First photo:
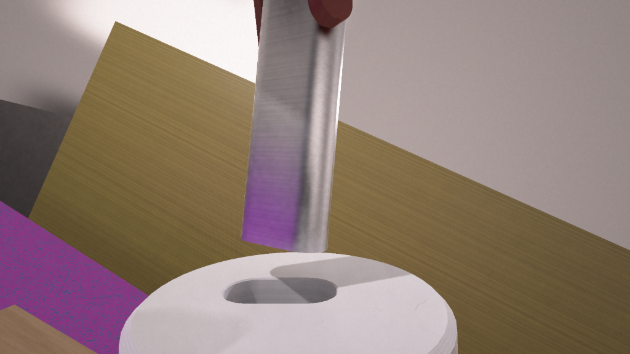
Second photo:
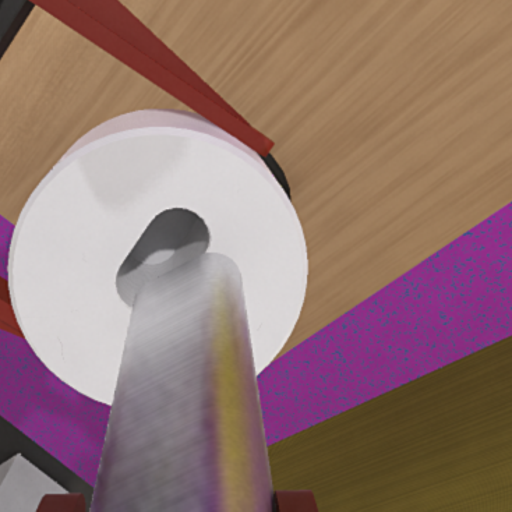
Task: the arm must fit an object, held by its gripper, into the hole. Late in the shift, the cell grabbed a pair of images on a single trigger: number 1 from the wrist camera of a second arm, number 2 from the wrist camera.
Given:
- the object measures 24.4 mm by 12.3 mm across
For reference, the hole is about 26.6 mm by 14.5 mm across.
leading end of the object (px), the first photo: (282, 242)
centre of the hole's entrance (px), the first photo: (280, 289)
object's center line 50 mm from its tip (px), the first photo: (299, 56)
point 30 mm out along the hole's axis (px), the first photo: (281, 162)
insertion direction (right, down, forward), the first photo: [0.00, 1.00, -0.04]
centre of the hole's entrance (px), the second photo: (162, 261)
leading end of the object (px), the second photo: (187, 292)
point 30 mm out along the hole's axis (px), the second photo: (159, 328)
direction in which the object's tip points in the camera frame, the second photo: [-0.01, -0.21, 0.98]
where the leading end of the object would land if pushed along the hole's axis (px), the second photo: (186, 273)
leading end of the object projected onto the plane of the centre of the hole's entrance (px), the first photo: (282, 279)

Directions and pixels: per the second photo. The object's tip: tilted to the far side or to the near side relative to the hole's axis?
near side

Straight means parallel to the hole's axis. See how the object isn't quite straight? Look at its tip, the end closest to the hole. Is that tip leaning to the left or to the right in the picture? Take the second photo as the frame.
Right

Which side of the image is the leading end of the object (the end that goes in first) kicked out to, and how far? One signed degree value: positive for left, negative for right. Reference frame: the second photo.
-3°

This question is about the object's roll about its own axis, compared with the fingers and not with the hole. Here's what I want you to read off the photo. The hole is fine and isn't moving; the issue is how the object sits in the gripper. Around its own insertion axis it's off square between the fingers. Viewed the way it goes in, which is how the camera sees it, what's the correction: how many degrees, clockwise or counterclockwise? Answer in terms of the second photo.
28 degrees clockwise

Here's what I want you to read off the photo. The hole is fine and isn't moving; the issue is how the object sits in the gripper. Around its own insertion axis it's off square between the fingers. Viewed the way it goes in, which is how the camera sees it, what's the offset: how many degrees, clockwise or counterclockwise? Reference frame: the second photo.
28 degrees counterclockwise

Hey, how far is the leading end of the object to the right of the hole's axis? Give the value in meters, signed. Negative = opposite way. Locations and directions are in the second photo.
0.0053

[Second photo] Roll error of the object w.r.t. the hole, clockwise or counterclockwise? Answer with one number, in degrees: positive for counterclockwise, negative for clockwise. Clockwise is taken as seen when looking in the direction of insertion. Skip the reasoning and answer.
-26

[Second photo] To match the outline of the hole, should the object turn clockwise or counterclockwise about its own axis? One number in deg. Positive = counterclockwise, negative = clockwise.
26

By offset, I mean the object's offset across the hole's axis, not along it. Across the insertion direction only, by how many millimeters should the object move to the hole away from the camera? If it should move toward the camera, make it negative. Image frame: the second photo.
-3.2 mm

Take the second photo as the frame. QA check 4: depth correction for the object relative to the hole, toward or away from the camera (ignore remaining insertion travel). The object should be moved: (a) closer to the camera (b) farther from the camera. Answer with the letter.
a

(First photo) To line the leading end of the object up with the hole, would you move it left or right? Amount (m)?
left, 0.0004 m
